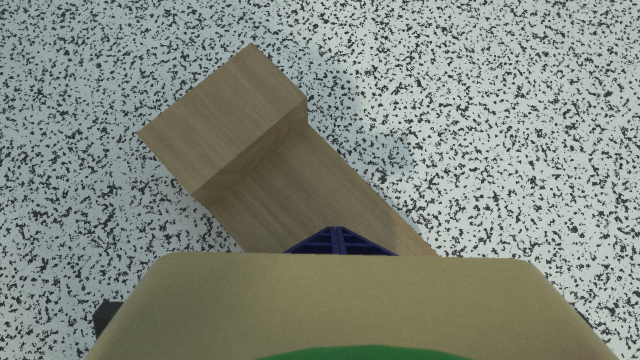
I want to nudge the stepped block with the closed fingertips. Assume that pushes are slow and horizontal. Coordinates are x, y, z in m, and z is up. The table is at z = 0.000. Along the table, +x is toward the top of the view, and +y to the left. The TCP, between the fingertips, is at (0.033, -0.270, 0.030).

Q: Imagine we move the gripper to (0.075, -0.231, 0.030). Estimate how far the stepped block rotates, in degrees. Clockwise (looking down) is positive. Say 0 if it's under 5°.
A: 0

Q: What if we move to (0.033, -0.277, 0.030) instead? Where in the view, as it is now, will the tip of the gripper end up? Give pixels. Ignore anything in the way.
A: (357, 239)

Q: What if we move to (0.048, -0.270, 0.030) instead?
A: (334, 191)

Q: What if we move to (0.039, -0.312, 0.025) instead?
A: (464, 221)

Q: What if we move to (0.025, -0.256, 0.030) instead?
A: (289, 262)
